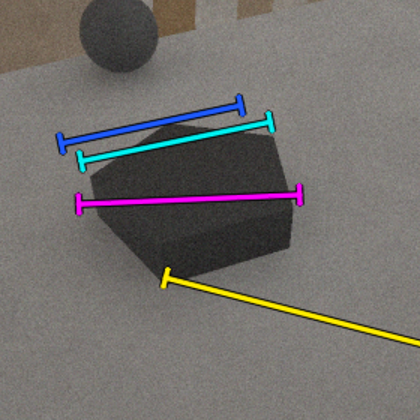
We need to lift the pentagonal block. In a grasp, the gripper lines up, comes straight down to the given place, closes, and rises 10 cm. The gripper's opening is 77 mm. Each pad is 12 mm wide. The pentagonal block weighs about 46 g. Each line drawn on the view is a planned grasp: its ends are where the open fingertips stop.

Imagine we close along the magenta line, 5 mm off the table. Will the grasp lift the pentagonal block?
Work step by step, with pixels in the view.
Open fingertips: (78, 204) and (299, 194)
Way in: clear.
The fingers overlap it by 12 mm from their tips.
Width at the pads: 63 mm
Once gripped, the pads press on it head-on.
Weight: about 46 g
Center of mass: (198, 191), 3 mm horizontally from the middle of where it's gripped
The pads can hold that.
Answer: Yes.
